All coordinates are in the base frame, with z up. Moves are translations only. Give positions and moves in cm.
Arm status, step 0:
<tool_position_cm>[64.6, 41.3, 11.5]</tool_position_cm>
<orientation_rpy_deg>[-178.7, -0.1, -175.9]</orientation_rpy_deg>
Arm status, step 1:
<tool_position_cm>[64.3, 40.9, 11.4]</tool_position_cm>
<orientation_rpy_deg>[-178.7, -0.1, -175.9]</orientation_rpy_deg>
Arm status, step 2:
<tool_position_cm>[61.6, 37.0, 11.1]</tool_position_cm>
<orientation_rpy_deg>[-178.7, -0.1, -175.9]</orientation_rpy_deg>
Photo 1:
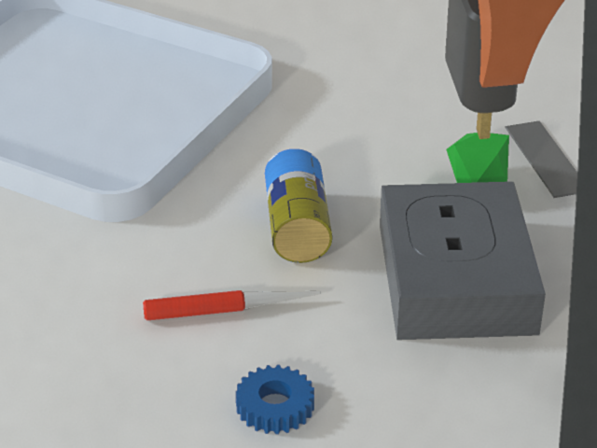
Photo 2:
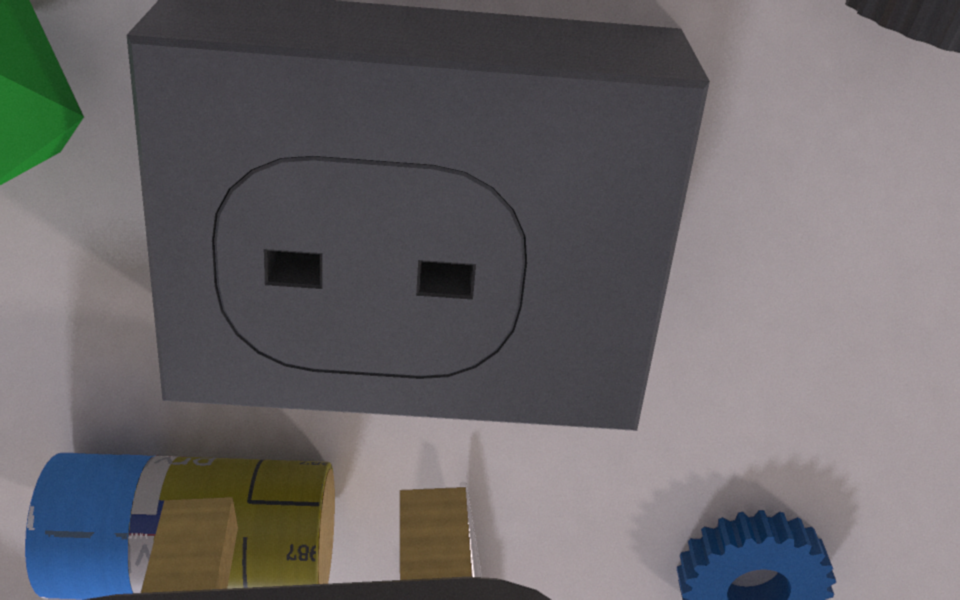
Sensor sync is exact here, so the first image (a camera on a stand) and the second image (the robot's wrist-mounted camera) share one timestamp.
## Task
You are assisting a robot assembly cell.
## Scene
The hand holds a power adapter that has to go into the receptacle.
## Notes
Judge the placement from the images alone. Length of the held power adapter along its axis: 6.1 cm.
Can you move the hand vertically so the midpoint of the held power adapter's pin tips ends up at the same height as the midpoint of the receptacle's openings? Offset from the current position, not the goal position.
[0.0, 0.0, -5.5]

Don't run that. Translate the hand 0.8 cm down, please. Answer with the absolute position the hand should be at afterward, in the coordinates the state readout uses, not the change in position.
[61.6, 37.0, 10.3]

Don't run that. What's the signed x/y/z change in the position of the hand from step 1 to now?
[-2.7, -3.9, -0.3]
